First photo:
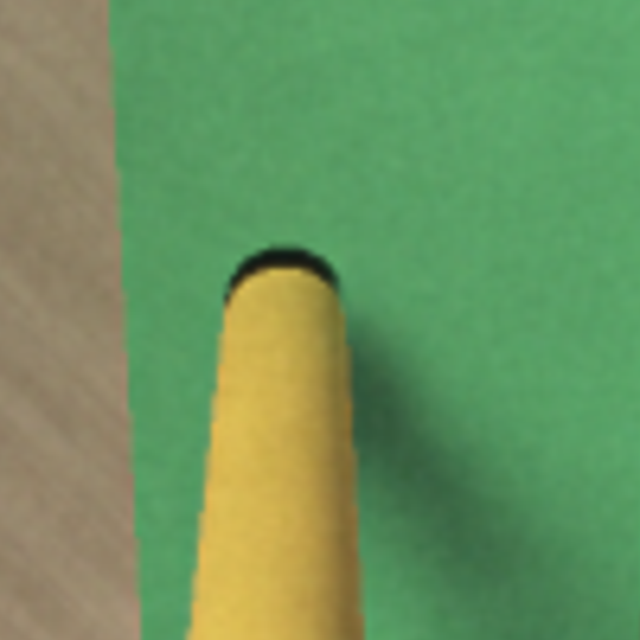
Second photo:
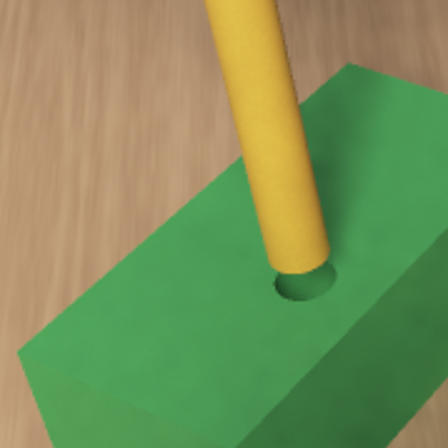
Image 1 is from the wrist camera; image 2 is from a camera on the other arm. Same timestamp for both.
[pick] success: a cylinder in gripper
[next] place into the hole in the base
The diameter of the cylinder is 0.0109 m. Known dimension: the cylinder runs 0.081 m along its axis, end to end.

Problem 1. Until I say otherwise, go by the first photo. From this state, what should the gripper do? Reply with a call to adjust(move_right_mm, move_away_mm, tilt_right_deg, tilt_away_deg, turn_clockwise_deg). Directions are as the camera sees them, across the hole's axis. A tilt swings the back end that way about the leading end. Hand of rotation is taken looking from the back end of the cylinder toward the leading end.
adjust(0.0, 0.1, 0, 0, 0)
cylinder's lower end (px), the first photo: [284, 326]
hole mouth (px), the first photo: [285, 302]
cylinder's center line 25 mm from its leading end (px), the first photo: [282, 437]
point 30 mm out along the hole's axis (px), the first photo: [282, 430]
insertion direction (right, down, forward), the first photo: [0.02, -0.31, 0.95]
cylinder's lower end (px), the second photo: [299, 253]
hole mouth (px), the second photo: [305, 279]
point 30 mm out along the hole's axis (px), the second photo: [275, 150]
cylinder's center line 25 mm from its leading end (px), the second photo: [273, 143]
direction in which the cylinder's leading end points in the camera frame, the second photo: [0.06, 0.78, 0.62]
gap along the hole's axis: 6.5 mm
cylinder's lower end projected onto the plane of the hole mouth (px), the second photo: [305, 279]
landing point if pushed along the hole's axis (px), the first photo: [285, 302]
